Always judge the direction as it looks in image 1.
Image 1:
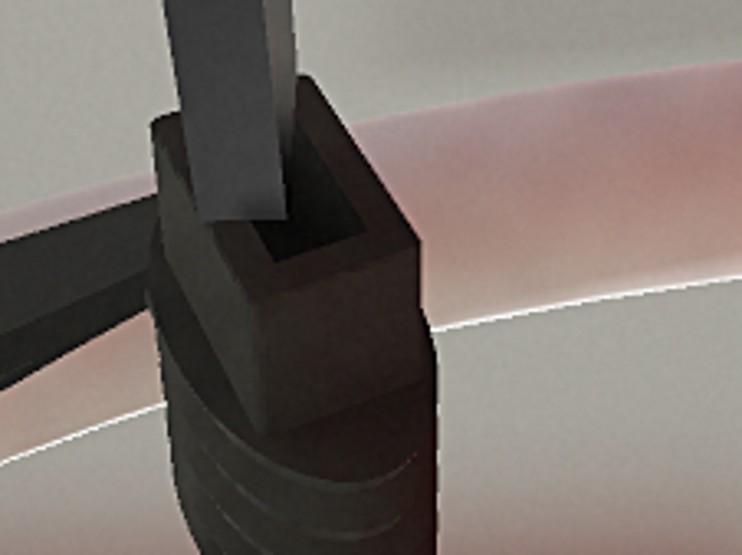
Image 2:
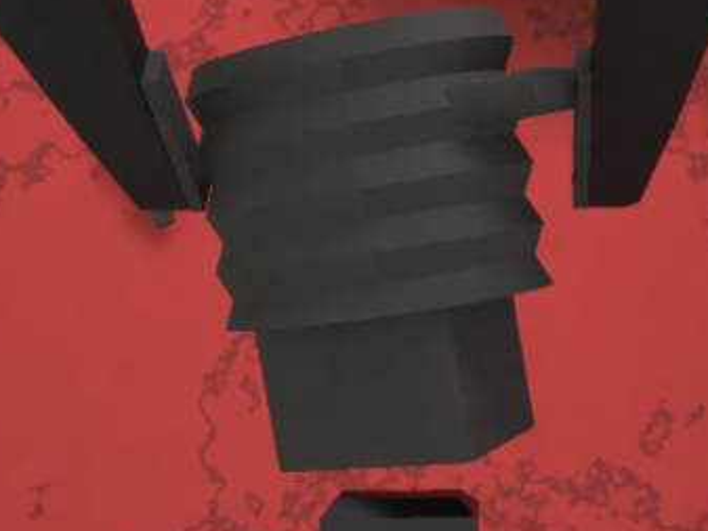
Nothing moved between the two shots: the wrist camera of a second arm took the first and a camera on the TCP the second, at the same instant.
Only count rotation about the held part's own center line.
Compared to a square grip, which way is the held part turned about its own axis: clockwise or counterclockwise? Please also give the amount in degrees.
counterclockwise, 26°
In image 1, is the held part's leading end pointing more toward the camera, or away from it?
toward
